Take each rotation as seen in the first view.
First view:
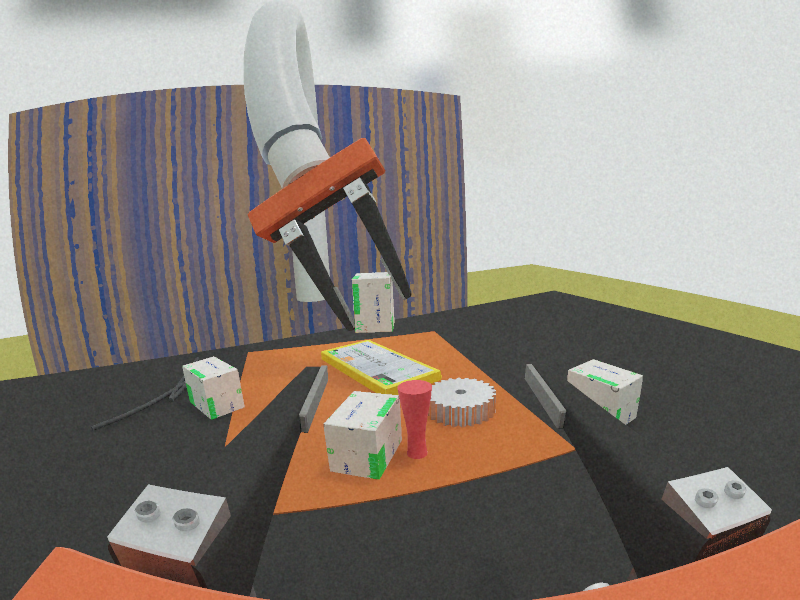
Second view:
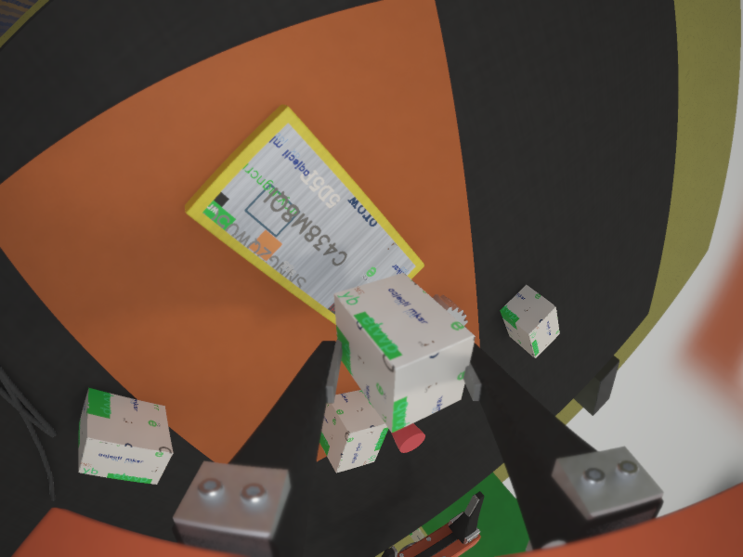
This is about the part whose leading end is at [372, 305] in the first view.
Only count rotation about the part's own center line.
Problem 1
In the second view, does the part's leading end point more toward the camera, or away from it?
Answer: Away
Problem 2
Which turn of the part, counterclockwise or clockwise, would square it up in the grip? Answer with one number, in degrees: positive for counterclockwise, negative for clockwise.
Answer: 28.4
